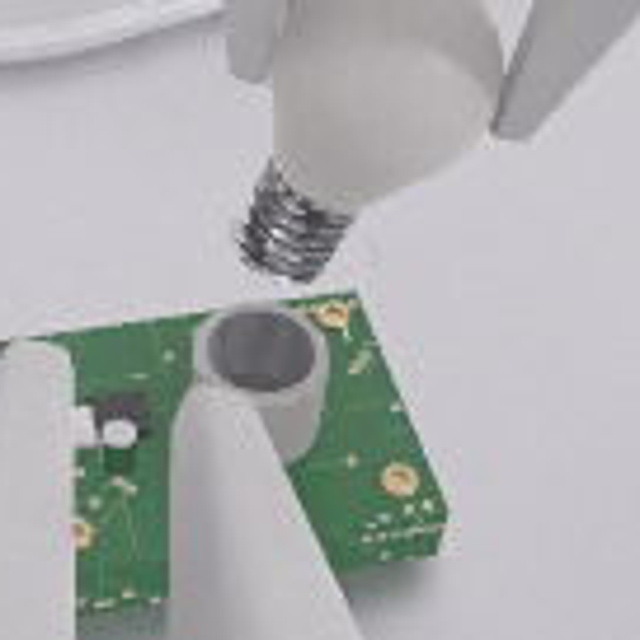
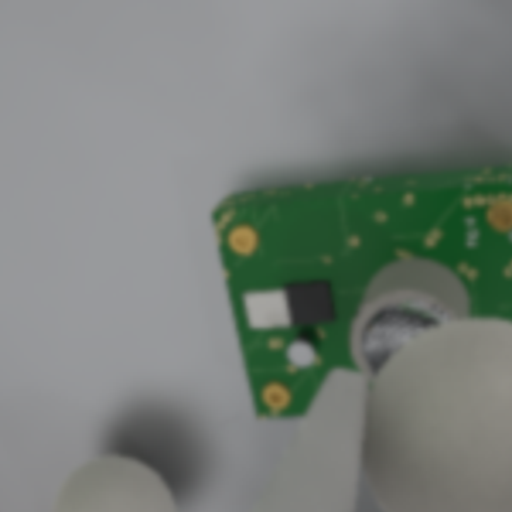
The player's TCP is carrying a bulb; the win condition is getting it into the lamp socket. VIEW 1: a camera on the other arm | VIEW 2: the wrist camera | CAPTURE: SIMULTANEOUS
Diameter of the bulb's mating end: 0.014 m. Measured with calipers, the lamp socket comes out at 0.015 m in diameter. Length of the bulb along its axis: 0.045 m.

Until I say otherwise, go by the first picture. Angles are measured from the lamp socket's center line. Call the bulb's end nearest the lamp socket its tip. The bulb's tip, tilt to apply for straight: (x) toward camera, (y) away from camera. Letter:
y
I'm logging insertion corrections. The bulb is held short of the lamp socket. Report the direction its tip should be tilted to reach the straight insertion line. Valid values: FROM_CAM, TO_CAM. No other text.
FROM_CAM
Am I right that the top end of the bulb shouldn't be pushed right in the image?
Yes
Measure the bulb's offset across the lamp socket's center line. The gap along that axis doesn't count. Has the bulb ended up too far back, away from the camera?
Yes
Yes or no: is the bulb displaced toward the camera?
No
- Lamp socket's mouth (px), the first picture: [260, 350]
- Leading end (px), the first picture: [274, 252]
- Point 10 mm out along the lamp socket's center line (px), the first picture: [266, 301]
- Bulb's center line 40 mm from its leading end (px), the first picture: [423, 12]
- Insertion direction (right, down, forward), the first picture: [0.00, 0.69, 0.72]
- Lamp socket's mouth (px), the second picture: [406, 345]
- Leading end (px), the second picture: [408, 343]
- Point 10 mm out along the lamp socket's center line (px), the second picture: [399, 374]
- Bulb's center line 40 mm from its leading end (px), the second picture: [508, 476]
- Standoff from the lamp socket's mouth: 13 mm
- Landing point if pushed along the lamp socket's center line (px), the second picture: [417, 308]
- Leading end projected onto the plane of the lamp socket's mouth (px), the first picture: [266, 314]
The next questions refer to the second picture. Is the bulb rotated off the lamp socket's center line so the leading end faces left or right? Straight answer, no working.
Left
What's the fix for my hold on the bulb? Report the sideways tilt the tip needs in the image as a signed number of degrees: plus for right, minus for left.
21°
